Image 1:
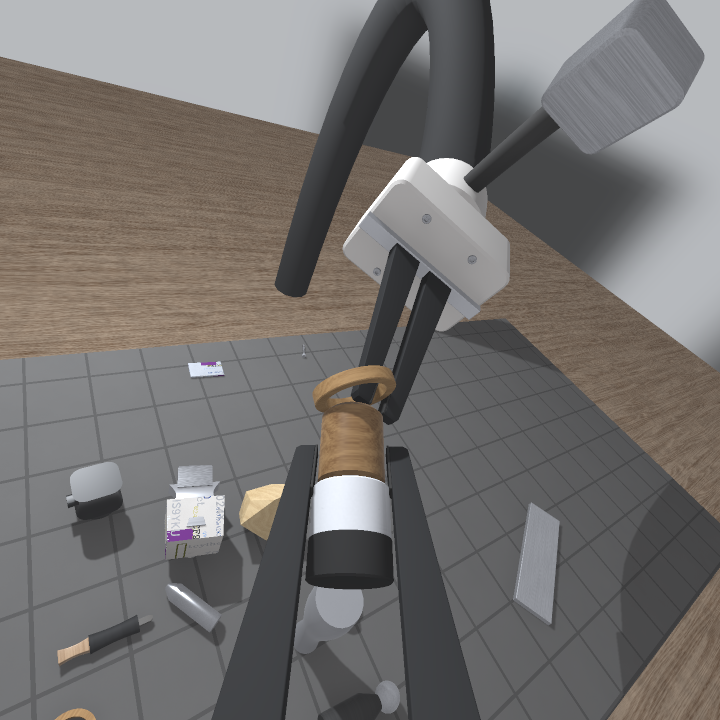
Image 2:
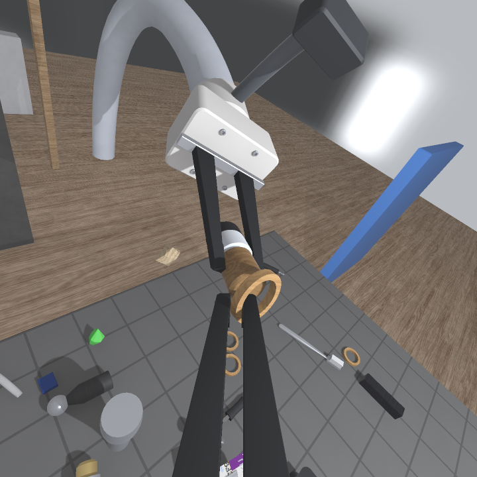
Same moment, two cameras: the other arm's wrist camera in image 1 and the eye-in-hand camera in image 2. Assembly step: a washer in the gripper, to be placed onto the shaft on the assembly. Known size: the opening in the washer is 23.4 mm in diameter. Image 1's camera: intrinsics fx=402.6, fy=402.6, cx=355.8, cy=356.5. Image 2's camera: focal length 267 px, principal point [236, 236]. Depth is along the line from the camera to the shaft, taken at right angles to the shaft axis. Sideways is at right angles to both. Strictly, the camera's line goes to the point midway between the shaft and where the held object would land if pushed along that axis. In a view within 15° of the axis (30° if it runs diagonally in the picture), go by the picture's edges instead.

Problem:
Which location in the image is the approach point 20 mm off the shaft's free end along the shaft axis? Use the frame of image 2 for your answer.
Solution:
[263, 317]
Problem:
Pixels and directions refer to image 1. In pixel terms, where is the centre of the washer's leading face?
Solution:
[356, 397]
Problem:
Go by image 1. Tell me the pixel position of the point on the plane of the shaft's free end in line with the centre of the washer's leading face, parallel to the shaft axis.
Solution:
[356, 411]
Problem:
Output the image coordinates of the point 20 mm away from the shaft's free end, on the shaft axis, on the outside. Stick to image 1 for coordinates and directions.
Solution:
[353, 369]
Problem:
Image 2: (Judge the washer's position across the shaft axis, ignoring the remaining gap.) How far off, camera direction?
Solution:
2 mm too close to the camera.
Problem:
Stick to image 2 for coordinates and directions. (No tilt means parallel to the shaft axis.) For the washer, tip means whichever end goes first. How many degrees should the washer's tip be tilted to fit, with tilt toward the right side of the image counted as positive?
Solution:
18°
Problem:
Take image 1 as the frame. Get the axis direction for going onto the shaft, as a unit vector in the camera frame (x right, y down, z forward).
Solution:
[-0.01, 0.80, -0.61]
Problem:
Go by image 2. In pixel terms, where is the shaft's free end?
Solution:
[249, 289]
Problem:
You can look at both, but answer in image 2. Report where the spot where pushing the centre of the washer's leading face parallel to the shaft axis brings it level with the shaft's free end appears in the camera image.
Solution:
[249, 286]
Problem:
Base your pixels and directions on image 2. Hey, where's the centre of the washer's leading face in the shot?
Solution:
[253, 293]
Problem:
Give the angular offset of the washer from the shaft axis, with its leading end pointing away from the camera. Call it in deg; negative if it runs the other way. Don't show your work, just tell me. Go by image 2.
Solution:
-7
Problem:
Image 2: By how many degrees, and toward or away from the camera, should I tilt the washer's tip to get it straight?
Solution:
7 degrees, away from the camera.
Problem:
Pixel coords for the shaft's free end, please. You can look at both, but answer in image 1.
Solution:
[352, 414]
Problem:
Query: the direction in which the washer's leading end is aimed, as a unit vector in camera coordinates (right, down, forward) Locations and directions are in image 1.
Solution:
[0.27, 0.87, -0.42]
